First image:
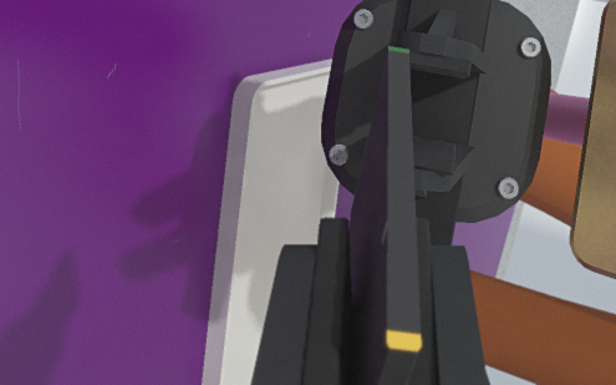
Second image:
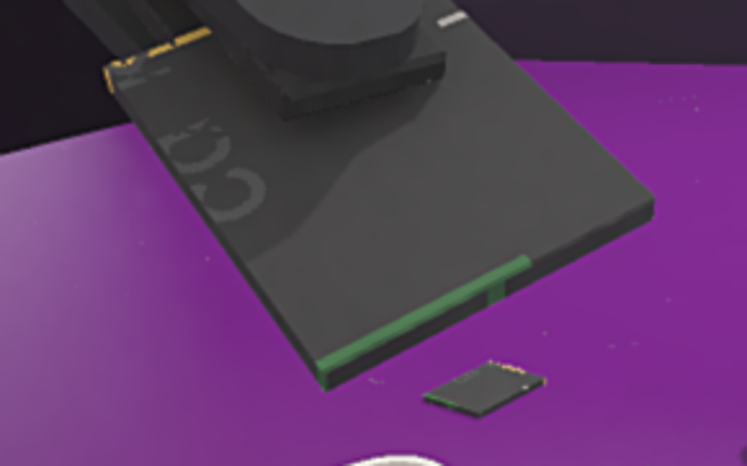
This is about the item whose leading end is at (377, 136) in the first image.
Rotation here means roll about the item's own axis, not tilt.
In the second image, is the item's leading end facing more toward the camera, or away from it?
Toward

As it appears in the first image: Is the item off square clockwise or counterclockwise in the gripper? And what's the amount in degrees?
10.7° clockwise

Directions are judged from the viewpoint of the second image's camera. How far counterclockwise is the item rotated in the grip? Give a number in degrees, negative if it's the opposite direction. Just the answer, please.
10.7

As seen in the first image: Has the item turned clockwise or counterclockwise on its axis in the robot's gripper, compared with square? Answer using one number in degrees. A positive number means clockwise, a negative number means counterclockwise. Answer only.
10.7

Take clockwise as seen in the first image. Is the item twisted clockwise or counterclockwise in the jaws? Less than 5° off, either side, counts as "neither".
Clockwise
